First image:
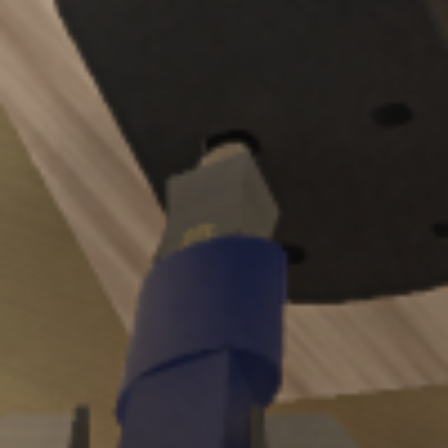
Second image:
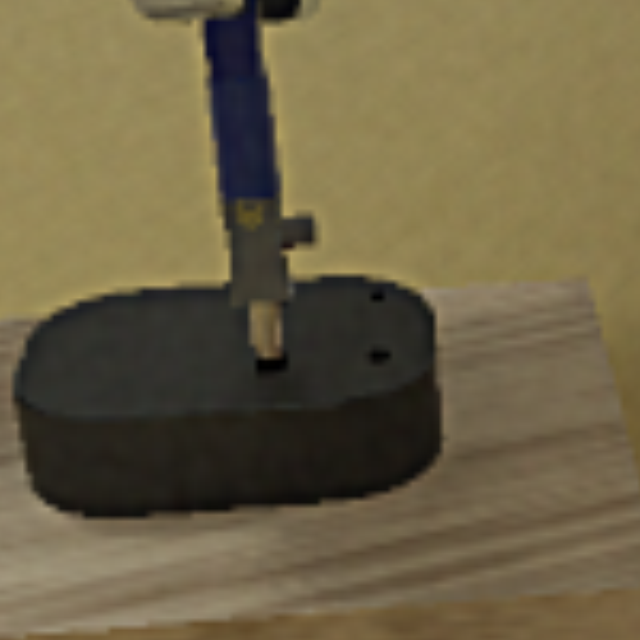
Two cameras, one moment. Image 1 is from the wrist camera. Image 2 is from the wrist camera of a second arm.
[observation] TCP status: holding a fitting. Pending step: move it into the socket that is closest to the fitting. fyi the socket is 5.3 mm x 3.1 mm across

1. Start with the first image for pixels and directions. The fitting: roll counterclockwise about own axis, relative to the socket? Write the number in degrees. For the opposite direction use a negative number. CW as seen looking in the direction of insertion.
0
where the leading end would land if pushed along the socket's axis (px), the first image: [231, 148]
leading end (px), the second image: [269, 356]
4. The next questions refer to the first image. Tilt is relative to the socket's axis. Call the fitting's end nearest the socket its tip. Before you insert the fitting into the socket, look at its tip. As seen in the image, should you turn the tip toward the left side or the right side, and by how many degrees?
The right side, 10 degrees
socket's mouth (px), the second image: [270, 363]
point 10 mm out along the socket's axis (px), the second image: [260, 278]
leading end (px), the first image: [228, 154]
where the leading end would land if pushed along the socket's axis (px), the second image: [270, 363]
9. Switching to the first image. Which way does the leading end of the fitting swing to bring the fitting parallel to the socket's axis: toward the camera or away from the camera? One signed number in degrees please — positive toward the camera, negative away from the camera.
+12
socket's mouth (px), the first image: [232, 148]
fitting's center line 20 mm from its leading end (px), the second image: [248, 170]
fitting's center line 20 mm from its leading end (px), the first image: [209, 301]
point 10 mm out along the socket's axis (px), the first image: [195, 224]
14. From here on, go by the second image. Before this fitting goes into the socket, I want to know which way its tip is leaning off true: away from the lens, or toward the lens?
Toward the lens
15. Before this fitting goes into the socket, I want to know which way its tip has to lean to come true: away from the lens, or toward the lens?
Away from the lens
